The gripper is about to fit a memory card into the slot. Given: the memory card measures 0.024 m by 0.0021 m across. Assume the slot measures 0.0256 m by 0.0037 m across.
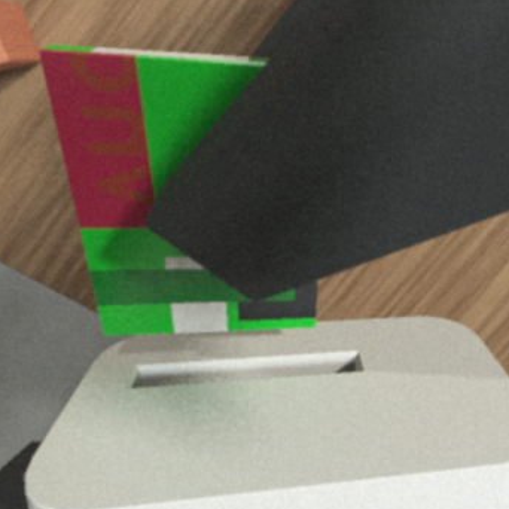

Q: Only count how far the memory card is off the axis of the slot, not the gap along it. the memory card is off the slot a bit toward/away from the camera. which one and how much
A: away, 4.0 mm
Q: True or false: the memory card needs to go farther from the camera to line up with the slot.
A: False
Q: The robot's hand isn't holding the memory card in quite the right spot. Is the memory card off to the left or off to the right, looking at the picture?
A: It's off to the left.
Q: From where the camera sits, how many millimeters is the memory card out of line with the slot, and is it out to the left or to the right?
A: 3.9 mm, to the left
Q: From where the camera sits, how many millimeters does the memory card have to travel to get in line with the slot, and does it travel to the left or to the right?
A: 3.9 mm, to the right
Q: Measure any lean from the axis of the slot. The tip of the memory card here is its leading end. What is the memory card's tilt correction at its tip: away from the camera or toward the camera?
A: The tip needs 14.4° toward the camera.
